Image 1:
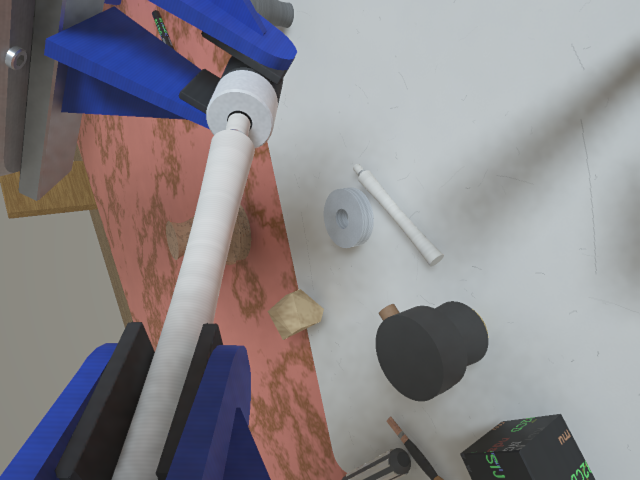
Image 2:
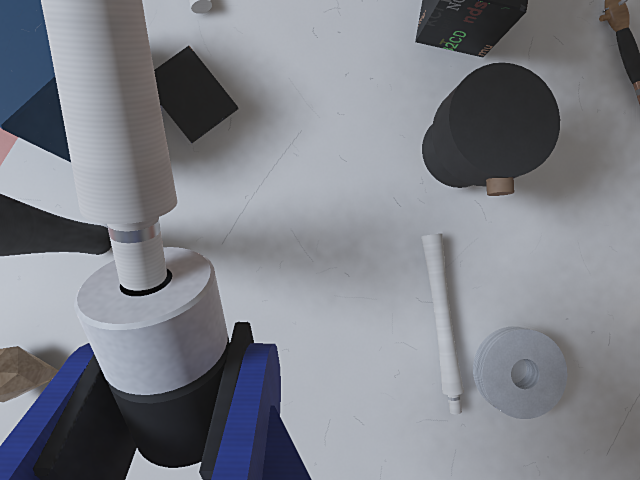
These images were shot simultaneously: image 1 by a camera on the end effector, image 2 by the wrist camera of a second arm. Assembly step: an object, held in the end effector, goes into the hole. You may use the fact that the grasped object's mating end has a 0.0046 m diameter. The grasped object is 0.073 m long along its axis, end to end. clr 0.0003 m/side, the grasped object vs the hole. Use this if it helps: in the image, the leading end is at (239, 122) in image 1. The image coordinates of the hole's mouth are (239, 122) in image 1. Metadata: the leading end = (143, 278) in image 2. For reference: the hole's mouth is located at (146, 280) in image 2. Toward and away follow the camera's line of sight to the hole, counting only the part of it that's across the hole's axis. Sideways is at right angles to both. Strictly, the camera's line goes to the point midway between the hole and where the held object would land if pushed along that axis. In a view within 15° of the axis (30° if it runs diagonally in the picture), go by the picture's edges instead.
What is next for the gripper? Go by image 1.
Swing the object's tail end 3° left and 5° toward the camera, pivoting on its leading end. Then push it straight in.
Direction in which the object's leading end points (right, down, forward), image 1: [0.03, -0.78, 0.63]
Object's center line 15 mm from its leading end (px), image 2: (117, 134)
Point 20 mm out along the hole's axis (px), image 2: (82, 80)
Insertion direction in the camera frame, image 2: [0.04, 0.84, 0.53]
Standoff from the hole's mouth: 0.4 mm
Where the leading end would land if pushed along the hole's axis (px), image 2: (144, 281)
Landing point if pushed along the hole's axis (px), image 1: (239, 121)
